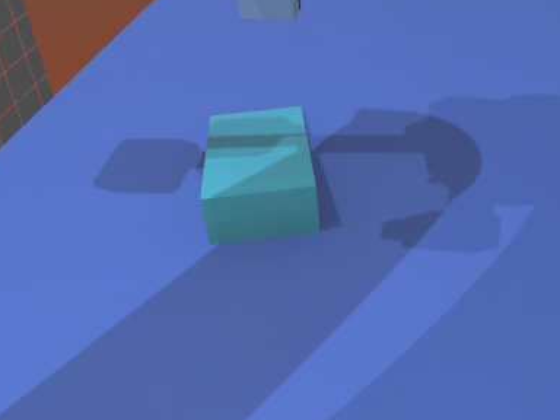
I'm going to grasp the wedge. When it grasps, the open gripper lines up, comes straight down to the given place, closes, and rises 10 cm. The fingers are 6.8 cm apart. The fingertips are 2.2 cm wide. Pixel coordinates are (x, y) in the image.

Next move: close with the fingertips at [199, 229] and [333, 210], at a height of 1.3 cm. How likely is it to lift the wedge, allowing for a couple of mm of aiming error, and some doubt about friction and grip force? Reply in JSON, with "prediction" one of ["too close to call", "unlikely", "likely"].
{"prediction": "likely"}
